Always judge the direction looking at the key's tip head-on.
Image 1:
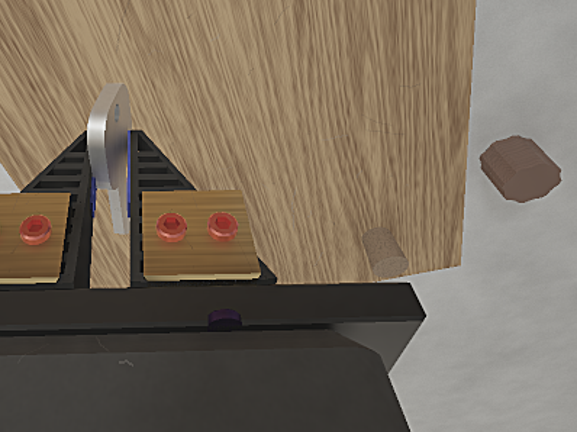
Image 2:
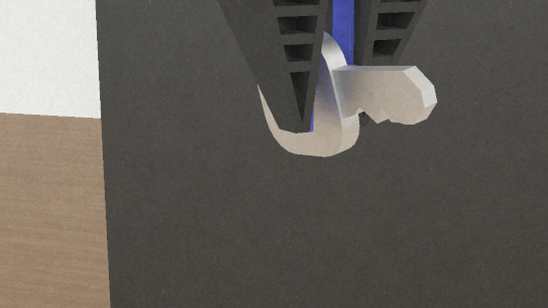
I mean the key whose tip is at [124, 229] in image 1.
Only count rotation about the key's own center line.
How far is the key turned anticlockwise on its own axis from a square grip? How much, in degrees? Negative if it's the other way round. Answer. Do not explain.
13
